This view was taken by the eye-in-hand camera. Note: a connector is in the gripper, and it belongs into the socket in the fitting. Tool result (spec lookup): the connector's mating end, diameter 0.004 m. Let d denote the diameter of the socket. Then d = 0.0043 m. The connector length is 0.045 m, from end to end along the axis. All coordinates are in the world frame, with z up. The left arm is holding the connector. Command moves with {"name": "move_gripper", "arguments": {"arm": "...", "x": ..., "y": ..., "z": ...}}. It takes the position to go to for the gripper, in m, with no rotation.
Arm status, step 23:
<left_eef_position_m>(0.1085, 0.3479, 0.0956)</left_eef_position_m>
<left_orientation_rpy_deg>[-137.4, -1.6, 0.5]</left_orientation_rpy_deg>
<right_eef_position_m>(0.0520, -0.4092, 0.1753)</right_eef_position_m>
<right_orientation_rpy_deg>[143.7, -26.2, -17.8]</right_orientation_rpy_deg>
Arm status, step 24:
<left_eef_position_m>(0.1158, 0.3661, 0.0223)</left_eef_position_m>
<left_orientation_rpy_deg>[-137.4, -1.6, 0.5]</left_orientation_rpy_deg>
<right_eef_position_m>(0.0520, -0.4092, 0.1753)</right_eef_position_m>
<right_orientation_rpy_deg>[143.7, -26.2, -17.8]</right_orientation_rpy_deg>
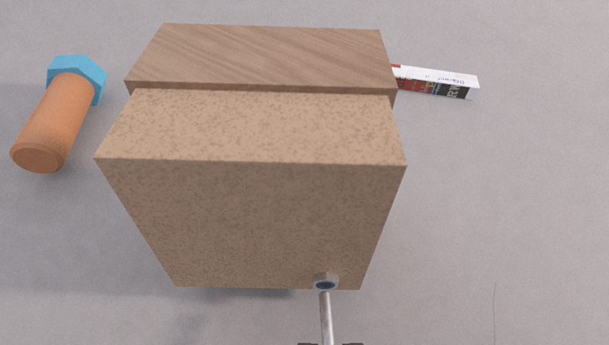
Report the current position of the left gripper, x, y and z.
(0.1158, 0.3661, 0.0223)
